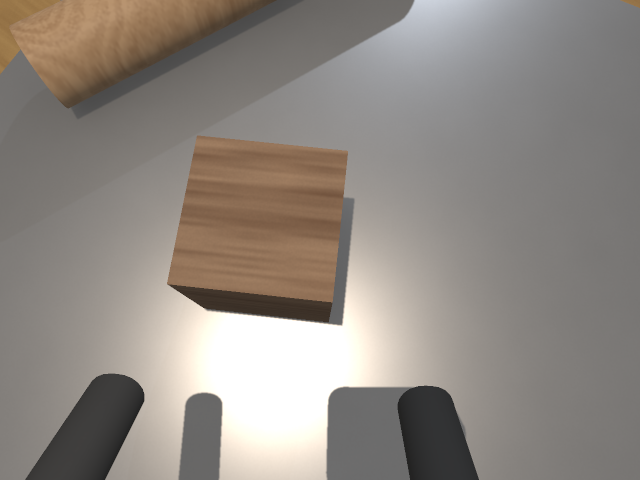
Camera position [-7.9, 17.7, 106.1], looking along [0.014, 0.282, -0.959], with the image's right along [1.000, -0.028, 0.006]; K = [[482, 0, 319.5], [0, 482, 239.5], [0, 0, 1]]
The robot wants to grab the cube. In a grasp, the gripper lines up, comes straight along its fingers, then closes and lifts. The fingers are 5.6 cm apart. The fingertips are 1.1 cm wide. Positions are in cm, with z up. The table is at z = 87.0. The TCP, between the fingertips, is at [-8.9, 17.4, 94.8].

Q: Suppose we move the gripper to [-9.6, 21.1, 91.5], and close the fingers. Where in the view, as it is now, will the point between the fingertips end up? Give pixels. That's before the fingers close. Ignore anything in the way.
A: [258, 270]

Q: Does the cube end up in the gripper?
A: Yes

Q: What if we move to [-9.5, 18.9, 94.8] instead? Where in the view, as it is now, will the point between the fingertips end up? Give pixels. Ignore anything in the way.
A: [244, 332]

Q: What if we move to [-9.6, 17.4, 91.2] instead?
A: [256, 393]

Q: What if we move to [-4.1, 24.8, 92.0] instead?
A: [428, 149]

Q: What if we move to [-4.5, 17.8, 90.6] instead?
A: [424, 377]

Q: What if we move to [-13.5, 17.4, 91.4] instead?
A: [123, 397]

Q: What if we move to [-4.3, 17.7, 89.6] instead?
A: [423, 378]

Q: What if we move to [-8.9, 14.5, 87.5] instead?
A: [290, 478]
